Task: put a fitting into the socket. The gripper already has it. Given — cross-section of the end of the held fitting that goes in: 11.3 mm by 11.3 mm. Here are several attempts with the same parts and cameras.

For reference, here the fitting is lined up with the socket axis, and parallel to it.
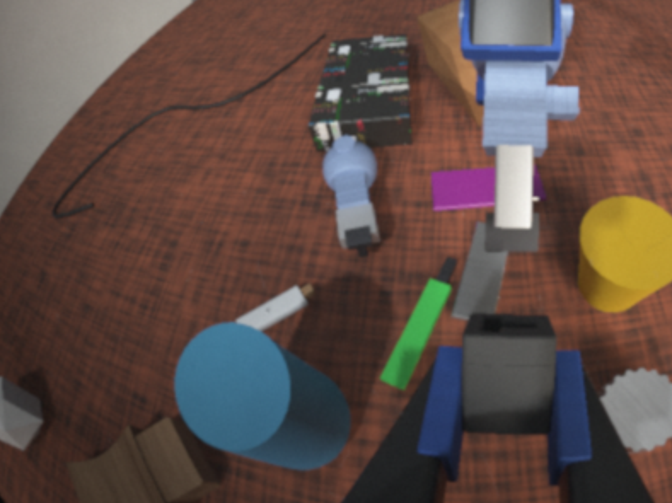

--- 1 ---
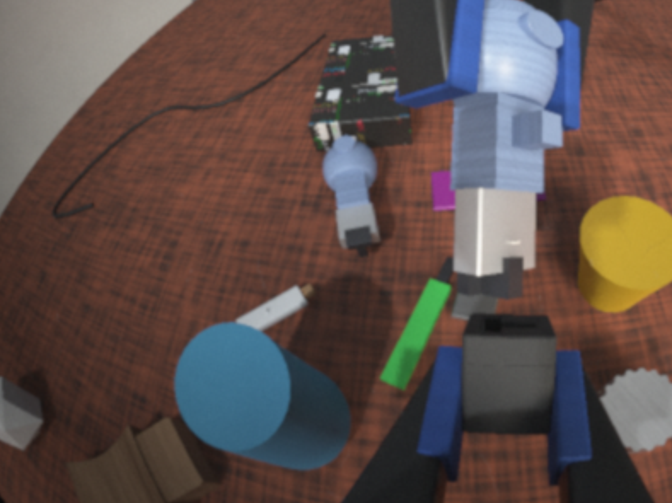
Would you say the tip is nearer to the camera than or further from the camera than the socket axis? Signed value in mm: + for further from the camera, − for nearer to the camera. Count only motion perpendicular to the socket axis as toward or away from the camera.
-4.6

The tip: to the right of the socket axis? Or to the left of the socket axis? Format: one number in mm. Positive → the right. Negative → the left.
-3.3

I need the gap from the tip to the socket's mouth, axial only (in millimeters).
7.9 mm

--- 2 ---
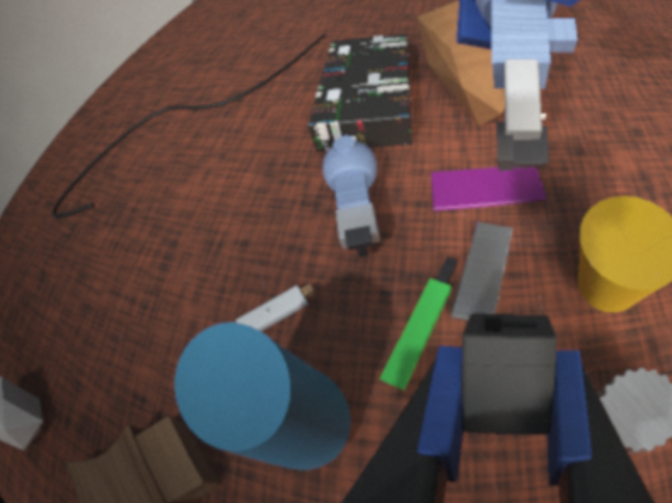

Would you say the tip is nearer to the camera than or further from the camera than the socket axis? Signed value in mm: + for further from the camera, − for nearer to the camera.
0.0

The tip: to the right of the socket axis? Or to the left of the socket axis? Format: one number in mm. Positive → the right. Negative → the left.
2.0

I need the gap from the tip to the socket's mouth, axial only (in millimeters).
36.2 mm

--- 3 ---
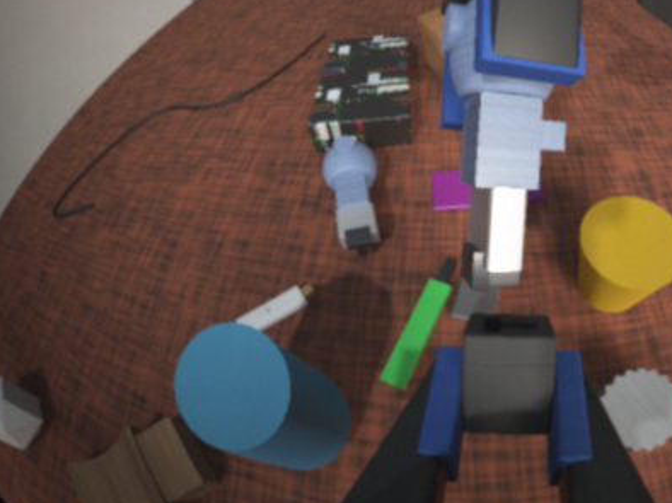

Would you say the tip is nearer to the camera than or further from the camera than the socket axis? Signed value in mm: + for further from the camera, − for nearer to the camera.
0.3

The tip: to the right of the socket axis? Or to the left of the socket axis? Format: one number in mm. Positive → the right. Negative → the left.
-4.4

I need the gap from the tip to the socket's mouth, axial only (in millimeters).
9.4 mm

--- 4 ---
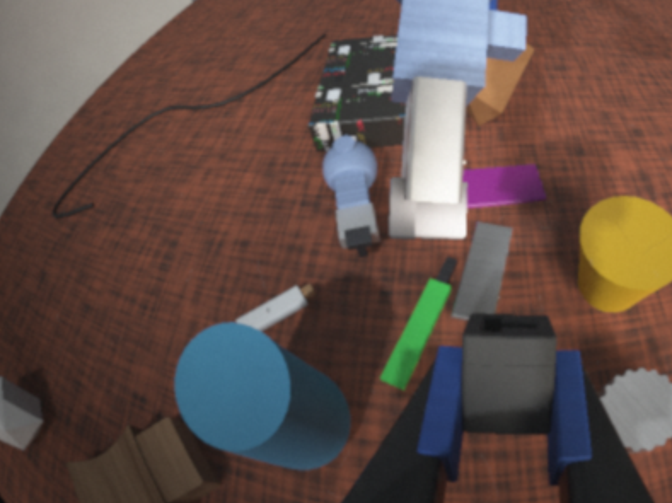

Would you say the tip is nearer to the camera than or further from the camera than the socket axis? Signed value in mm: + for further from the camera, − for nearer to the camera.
-27.0

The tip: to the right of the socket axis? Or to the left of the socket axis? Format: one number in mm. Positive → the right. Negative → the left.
-15.5

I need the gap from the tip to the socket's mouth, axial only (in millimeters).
21.4 mm

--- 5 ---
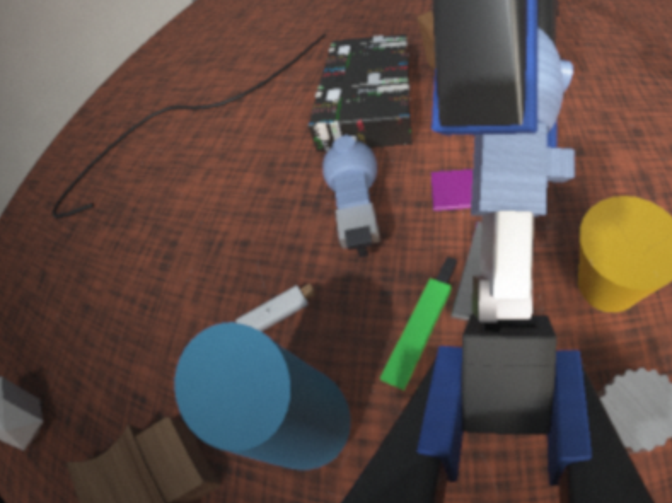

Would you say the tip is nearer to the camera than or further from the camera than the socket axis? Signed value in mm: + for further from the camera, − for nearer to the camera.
-5.1

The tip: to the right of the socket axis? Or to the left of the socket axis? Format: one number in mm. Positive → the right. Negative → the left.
-1.8

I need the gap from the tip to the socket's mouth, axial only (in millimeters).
3.1 mm

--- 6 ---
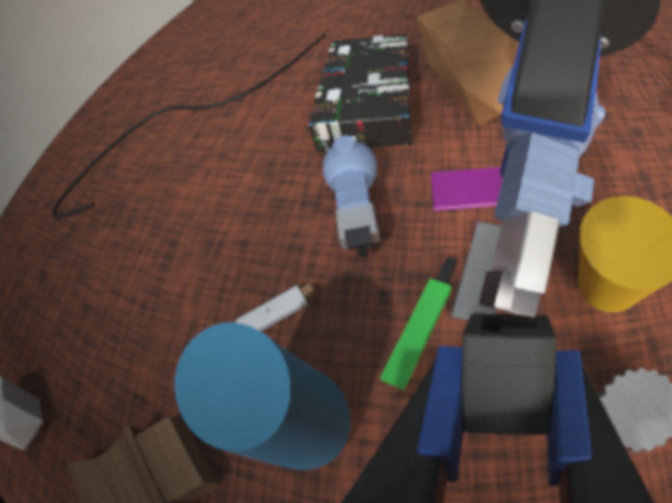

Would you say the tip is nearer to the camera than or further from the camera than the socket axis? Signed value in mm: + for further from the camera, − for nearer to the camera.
1.5

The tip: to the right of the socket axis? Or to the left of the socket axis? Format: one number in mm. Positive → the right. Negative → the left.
-0.3

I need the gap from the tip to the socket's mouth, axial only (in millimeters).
2.6 mm

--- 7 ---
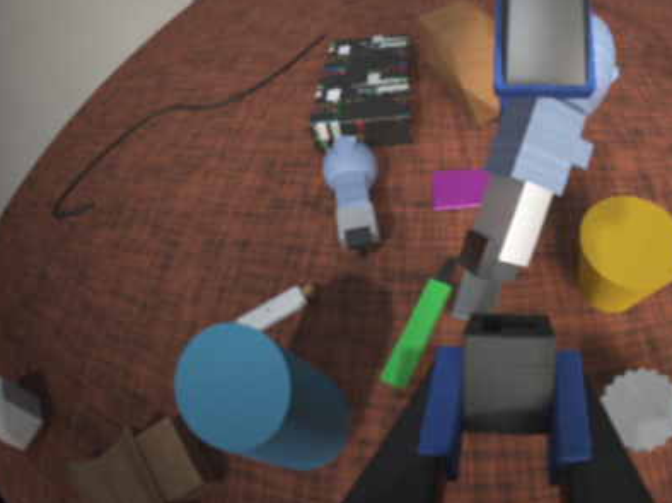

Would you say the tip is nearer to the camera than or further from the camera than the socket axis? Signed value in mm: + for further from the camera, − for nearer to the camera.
0.9

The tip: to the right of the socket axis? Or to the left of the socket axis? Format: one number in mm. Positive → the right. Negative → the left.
-5.2

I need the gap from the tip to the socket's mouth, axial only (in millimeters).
11.2 mm
